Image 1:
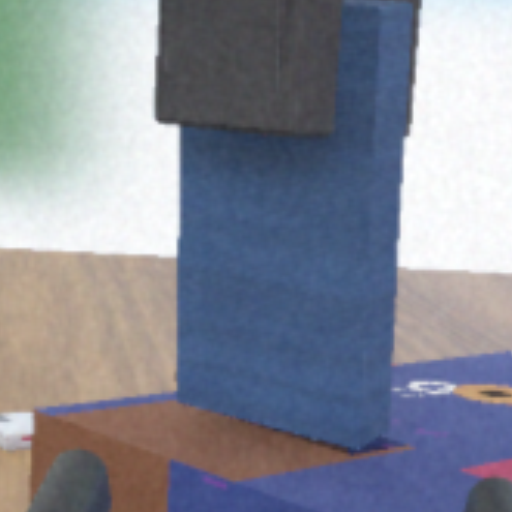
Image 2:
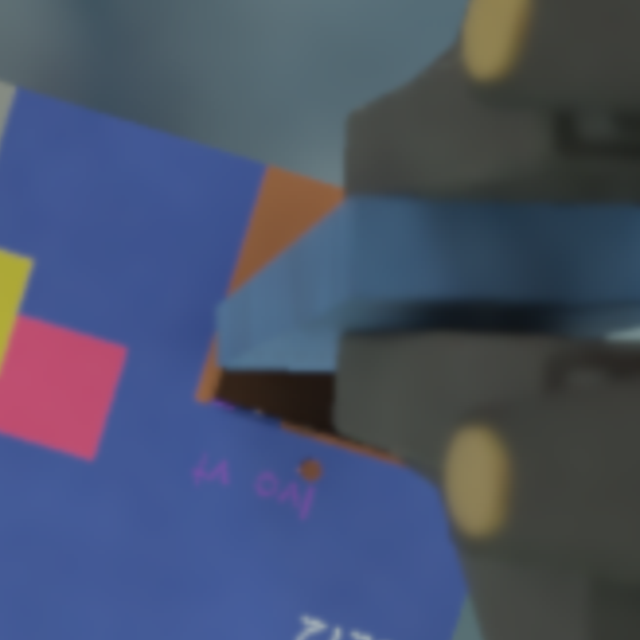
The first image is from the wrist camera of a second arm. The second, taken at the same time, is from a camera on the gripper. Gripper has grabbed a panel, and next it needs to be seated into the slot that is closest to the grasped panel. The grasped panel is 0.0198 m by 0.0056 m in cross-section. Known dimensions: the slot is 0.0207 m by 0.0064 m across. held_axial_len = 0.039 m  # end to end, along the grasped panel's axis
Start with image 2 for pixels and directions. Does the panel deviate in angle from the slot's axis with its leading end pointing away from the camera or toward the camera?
Away
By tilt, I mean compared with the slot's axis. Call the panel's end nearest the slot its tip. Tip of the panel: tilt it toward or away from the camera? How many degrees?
Toward, 4°
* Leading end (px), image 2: (327, 340)
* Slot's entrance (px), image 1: (299, 424)
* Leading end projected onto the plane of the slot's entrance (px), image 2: (320, 339)
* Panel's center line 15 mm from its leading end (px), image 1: (285, 263)
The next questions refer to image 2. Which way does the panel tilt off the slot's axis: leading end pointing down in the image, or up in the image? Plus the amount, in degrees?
8 degrees down
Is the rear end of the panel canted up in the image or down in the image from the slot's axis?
Up
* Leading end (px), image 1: (281, 417)
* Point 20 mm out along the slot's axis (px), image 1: (313, 220)
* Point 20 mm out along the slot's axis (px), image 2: (426, 424)
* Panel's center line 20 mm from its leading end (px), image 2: (409, 305)
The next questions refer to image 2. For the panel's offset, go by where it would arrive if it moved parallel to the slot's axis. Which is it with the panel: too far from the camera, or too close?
Too close to the camera, 2.0 mm.
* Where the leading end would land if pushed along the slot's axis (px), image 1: (280, 437)
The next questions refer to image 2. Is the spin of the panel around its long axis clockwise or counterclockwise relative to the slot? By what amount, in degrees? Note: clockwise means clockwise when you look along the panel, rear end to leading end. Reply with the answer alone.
15 degrees counterclockwise
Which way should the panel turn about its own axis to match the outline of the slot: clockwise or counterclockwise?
Clockwise
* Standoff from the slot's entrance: 1.9 mm
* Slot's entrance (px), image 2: (331, 400)
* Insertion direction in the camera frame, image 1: [-0.08, 0.98, 0.18]
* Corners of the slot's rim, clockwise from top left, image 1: (205, 406), (253, 400), (399, 444), (351, 452)
